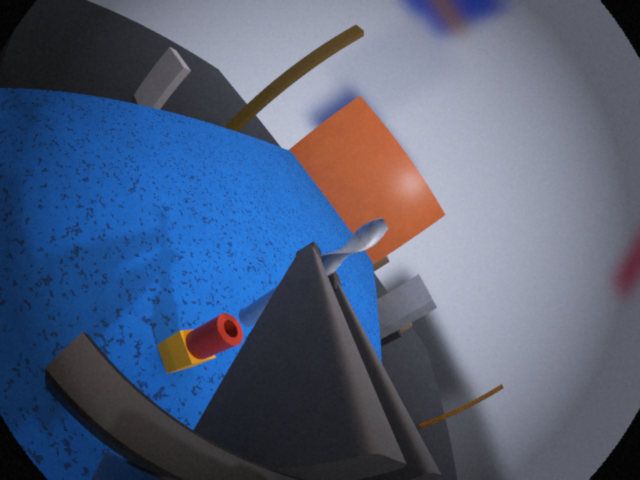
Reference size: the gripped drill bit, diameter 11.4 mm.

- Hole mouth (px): x=230, y=328
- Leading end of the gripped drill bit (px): x=244, y=319
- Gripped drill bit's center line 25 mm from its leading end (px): x=273, y=300
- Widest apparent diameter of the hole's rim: 19 px
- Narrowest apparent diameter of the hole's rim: 12 px
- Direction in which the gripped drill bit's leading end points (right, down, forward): [-0.79, 0.58, 0.18]
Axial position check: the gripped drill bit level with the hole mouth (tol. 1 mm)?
No
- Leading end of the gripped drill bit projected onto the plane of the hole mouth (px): x=232, y=325
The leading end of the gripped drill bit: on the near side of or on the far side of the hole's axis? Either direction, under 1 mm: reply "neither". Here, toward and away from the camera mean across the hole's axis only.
Far side
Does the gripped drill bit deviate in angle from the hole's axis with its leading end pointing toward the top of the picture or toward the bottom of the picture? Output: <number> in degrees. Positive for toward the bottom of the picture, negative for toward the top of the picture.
4
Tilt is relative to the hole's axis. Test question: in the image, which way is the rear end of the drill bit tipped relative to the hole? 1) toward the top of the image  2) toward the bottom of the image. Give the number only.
1
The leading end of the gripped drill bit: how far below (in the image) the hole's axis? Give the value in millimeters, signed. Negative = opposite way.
-1.3
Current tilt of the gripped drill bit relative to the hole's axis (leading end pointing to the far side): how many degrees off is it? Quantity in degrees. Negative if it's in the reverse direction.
2
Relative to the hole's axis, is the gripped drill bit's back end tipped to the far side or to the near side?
Near side
